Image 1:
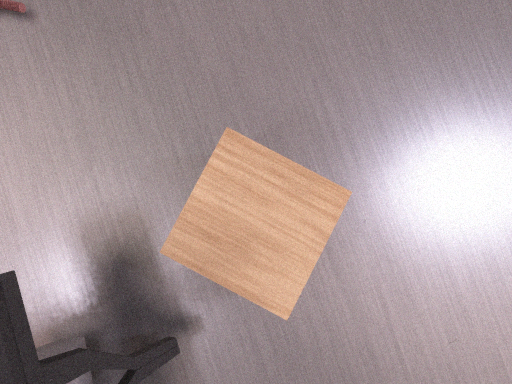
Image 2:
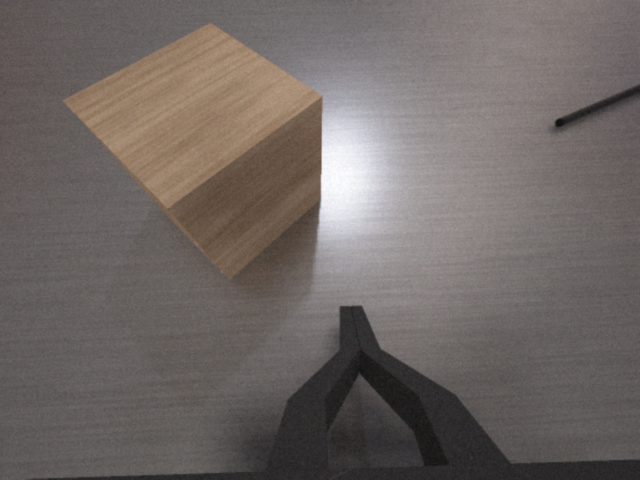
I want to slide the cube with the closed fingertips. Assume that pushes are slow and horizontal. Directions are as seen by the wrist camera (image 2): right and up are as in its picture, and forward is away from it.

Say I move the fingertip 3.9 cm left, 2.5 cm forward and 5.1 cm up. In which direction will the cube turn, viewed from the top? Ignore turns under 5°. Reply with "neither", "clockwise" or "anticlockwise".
anticlockwise
